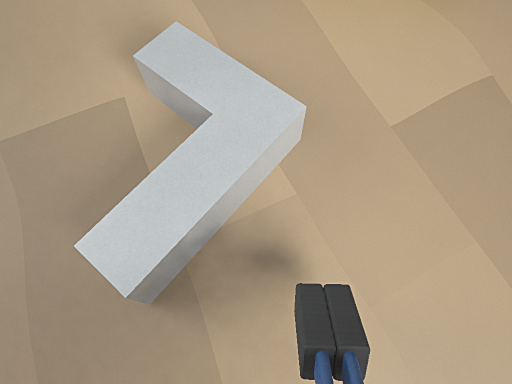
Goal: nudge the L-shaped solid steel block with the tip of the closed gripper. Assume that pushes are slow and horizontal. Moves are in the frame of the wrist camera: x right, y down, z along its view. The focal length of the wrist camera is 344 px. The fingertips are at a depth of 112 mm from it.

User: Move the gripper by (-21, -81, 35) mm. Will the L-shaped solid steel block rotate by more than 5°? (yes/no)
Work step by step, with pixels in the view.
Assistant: The push goes from (321, 298) to (258, 83).
In the view, it goes mostly up.
The center of mass is at (202, 148). Projected to the push's height, it's at (201, 143).
The push's line passes right of the center of mass.
Pushing up, right of the center of mass, turns it counterclockwise.
Answer: yes
